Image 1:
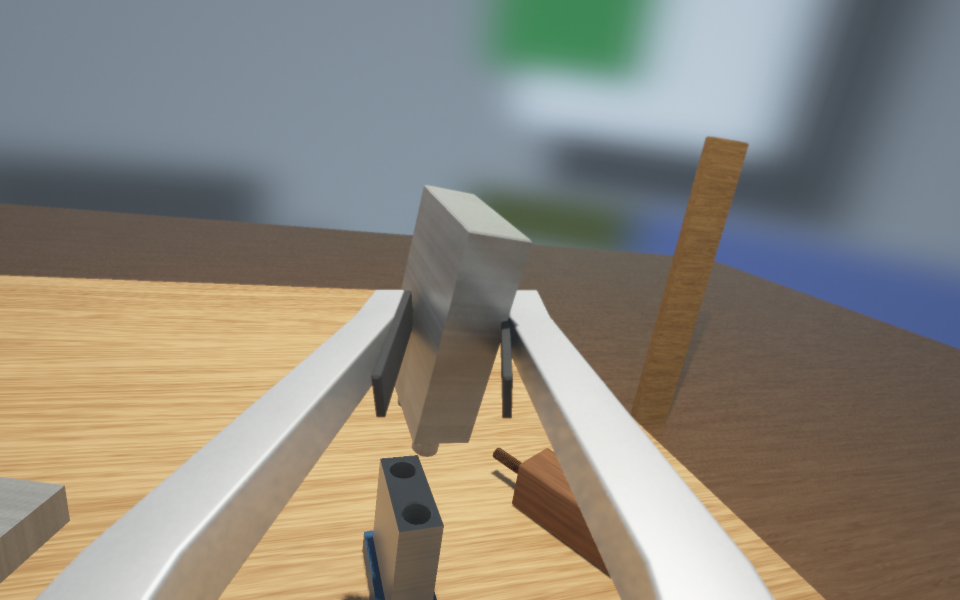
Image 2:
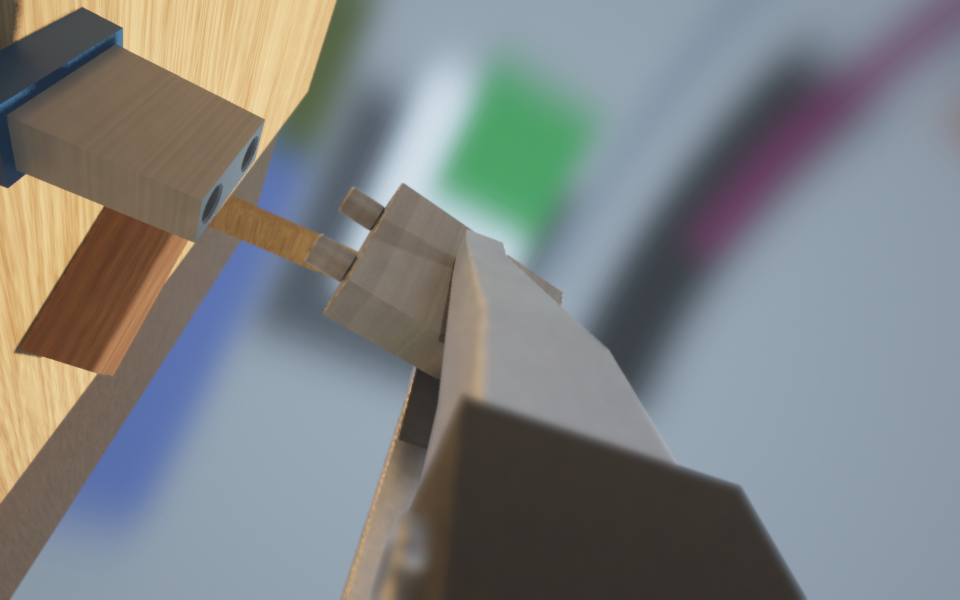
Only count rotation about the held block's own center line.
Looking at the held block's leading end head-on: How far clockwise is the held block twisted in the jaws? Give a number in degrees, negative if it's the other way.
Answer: 22
